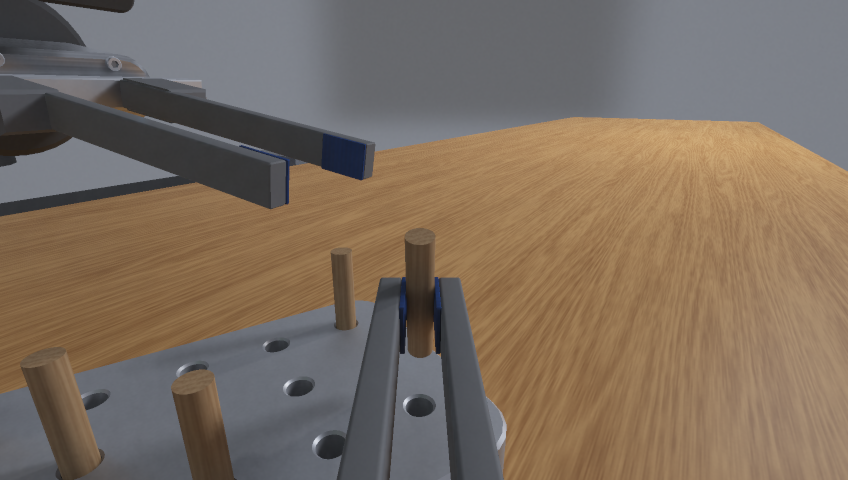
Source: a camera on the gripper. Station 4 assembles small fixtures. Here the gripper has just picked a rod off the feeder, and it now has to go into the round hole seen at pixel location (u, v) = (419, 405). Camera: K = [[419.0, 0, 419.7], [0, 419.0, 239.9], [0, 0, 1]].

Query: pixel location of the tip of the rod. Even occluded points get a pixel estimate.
(420, 348)
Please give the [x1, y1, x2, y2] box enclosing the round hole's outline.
[405, 395, 433, 414]
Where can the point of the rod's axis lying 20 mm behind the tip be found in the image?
(420, 282)
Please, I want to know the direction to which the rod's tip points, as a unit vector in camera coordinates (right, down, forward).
[0.00, 0.83, 0.56]
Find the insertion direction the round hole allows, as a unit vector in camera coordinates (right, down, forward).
[0.00, 0.94, 0.33]
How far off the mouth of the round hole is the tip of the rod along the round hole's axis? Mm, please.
9.4 mm
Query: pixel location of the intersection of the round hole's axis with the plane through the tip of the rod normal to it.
(419, 369)
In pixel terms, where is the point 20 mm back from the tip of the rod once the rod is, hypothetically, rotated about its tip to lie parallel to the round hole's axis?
(420, 270)
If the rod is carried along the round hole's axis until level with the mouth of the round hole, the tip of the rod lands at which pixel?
(420, 381)
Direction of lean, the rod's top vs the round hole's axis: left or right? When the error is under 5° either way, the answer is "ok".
ok
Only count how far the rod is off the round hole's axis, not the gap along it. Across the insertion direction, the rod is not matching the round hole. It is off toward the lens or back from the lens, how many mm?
Back from the lens, 8.3 mm.
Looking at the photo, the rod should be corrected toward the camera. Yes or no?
Yes
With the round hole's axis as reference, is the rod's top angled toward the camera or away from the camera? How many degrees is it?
15° toward
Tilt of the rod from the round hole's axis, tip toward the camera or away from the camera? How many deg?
15° away
